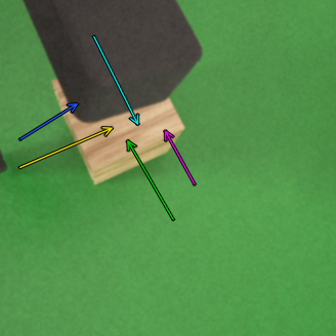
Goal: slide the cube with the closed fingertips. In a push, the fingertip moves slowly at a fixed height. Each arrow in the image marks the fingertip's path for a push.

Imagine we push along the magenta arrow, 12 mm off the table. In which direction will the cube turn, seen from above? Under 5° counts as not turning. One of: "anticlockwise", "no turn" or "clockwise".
anticlockwise
